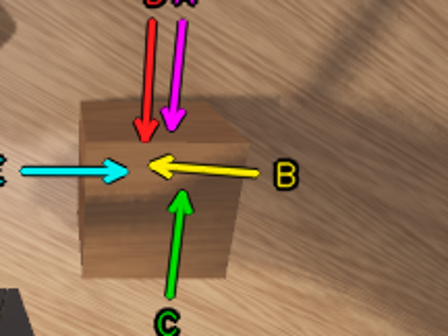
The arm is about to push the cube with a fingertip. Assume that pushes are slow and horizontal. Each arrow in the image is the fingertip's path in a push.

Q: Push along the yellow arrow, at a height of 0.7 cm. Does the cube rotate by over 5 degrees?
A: No

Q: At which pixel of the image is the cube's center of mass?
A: (148, 184)

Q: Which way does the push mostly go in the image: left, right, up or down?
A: left
